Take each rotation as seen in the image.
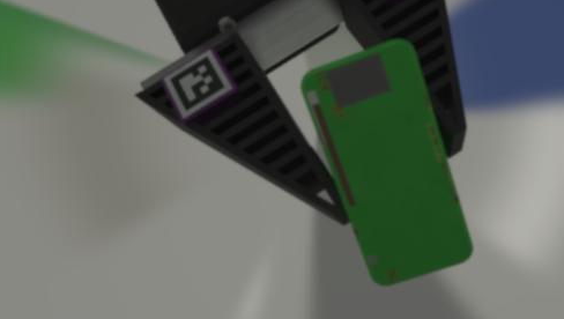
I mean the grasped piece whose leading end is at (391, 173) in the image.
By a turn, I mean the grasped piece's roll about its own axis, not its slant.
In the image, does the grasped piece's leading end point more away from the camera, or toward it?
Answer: toward

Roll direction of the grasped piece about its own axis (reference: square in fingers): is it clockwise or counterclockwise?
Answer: clockwise
